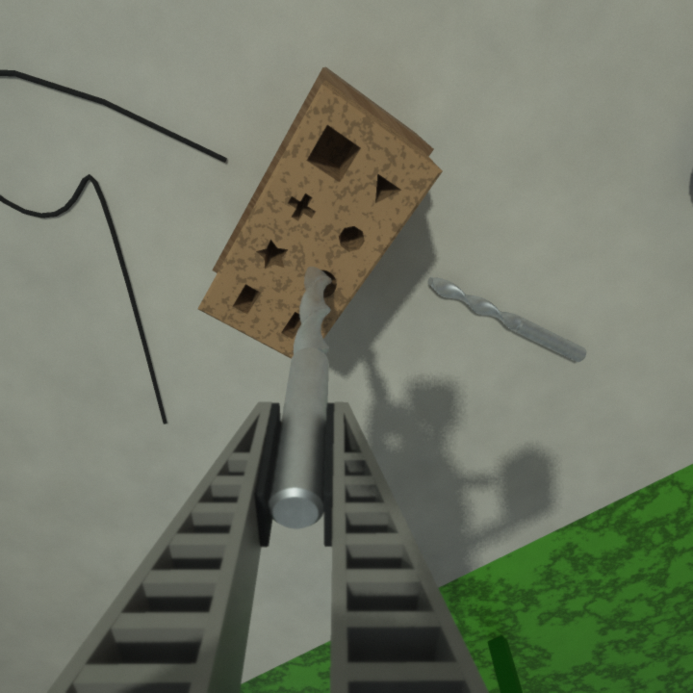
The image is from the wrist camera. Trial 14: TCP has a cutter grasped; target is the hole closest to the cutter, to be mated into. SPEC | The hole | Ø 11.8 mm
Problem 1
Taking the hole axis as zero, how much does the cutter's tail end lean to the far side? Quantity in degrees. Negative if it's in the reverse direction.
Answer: 0

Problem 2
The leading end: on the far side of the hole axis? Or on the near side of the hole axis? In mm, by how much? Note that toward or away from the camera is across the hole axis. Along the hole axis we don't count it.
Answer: near side, 3.6 mm

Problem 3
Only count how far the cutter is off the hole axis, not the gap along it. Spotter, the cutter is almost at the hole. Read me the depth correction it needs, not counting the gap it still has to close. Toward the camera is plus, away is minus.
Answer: -3.6 mm

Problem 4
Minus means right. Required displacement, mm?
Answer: -1.4 mm

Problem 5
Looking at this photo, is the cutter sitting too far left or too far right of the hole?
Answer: It's sitting too far left.

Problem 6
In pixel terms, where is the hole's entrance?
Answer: (321,284)

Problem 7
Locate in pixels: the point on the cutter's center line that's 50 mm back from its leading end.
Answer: (312,337)

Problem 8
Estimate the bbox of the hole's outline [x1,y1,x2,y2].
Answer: [306, 269, 336, 298]

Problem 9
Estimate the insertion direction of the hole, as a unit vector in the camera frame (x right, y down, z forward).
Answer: [-0.01, -0.49, 0.87]

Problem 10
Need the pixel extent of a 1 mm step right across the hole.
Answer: 2.6

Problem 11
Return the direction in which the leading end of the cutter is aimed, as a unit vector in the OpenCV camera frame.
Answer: [-0.01, -0.49, 0.87]

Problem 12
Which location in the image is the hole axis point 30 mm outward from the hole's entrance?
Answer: (318,318)

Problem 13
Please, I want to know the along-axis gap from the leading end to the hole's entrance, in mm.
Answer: 0.2 mm

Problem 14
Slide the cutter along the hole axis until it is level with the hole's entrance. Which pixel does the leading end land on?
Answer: (318,275)

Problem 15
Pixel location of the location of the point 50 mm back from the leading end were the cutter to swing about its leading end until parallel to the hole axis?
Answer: (312,337)

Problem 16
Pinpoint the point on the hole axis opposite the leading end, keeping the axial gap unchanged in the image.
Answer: (321,284)
